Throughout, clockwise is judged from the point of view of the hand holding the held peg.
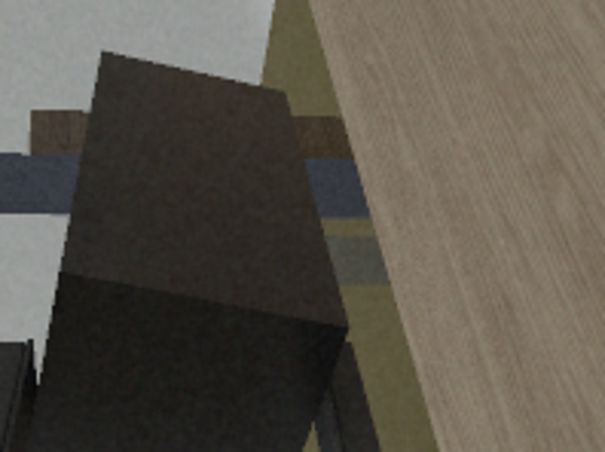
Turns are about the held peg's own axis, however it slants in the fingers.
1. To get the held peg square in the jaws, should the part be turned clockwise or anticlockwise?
Anticlockwise
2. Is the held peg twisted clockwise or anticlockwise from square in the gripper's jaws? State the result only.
Clockwise
